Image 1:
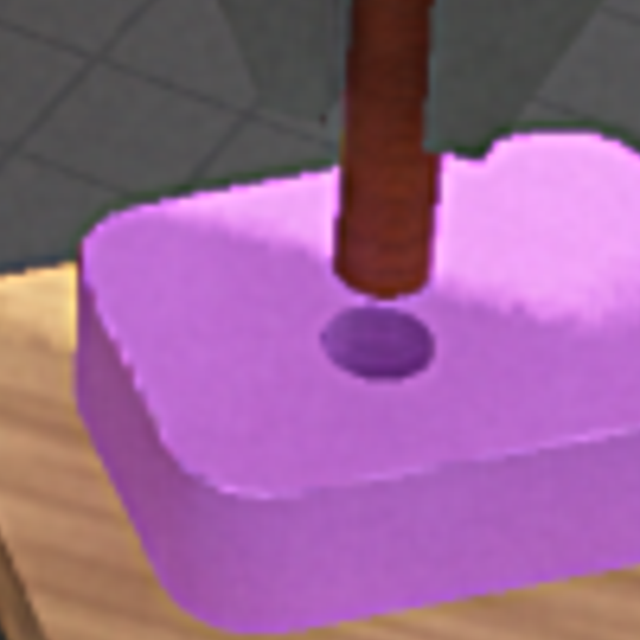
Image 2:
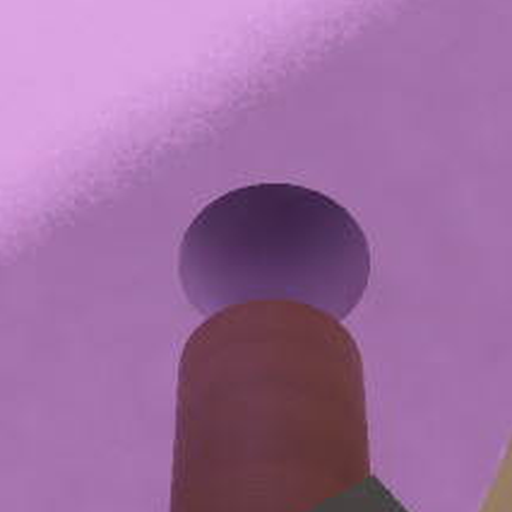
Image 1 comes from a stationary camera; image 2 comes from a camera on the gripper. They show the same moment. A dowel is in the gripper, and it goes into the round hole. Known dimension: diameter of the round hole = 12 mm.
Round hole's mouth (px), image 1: (378, 342)
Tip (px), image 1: (381, 276)
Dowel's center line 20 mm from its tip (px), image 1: (393, 131)
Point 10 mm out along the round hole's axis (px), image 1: (383, 272)
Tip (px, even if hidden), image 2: (270, 358)
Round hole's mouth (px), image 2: (274, 265)
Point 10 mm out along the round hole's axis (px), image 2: (274, 362)
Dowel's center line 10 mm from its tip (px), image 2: (271, 469)
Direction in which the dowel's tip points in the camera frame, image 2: [-0.01, -0.60, 0.80]
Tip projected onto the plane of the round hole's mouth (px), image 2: (270, 267)
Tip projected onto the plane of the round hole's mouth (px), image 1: (375, 342)
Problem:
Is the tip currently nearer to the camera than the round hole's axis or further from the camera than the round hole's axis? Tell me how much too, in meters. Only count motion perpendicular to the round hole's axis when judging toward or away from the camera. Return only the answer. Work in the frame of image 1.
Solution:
0.0001 m further
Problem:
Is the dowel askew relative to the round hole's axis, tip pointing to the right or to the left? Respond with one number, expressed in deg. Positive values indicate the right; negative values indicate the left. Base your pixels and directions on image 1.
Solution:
0
